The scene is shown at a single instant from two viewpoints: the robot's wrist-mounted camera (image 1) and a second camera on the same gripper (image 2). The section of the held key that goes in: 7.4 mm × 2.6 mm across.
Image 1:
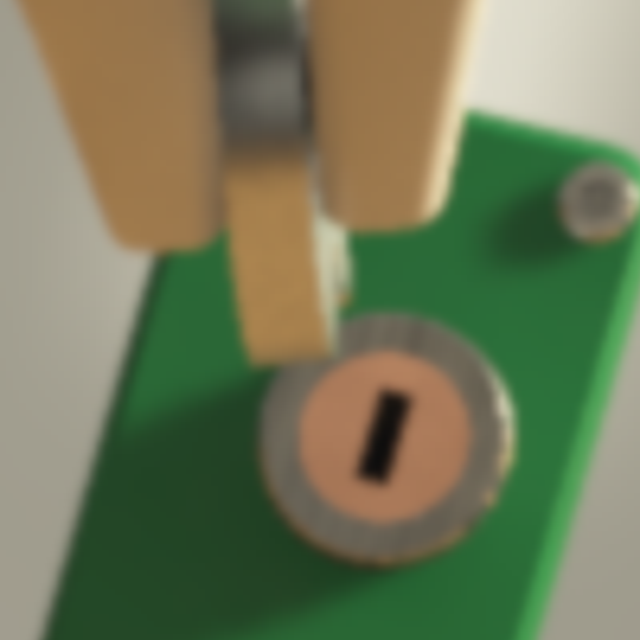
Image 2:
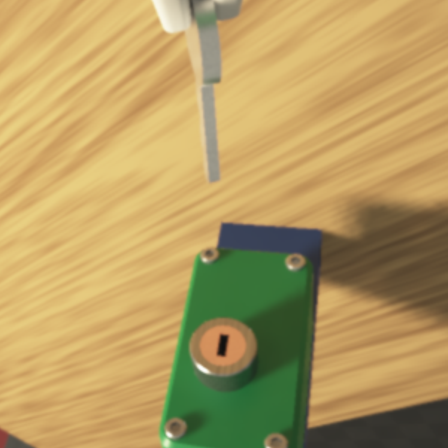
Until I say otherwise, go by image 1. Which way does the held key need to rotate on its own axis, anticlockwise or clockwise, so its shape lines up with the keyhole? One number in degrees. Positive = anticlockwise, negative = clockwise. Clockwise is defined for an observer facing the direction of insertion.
-20.6
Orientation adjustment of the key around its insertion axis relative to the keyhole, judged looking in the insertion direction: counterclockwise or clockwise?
clockwise
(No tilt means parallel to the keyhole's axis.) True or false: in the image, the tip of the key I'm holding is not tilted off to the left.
True
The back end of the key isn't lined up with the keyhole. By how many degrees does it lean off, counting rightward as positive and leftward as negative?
-2.2°
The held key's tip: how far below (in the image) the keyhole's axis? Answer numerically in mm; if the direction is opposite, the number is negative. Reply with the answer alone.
-1.0
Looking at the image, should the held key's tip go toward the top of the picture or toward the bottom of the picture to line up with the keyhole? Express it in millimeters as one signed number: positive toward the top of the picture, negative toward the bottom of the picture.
-1.0
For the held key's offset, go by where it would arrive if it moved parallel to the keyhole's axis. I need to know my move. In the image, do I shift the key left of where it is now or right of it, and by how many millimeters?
Right of it, 3.6 mm
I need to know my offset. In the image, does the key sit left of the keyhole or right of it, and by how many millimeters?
Left of it, 3.6 mm
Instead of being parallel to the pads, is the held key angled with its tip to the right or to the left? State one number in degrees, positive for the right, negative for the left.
+3.2
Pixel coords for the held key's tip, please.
[325, 269]
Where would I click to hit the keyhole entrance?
[384, 436]
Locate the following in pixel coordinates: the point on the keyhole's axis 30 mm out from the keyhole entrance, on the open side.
[385, 385]
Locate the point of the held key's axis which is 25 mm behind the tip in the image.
[298, 190]
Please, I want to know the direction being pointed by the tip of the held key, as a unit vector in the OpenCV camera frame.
[0.20, 0.00, 0.98]
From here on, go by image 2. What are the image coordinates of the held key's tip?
[212, 178]
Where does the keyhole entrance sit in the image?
[222, 345]
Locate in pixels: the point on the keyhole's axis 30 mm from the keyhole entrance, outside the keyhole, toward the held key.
[213, 287]
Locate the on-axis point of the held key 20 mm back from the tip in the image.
[206, 114]
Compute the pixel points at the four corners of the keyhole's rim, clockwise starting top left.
[219, 333], [229, 334], [225, 357], [216, 356]
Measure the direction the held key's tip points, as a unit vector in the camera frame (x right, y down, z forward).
[0.16, 0.70, 0.70]
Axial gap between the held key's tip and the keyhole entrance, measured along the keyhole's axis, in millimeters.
73.8 mm
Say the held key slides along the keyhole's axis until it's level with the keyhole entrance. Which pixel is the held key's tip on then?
[235, 346]
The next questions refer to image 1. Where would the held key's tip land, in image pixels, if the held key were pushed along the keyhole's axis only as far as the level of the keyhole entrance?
[338, 425]
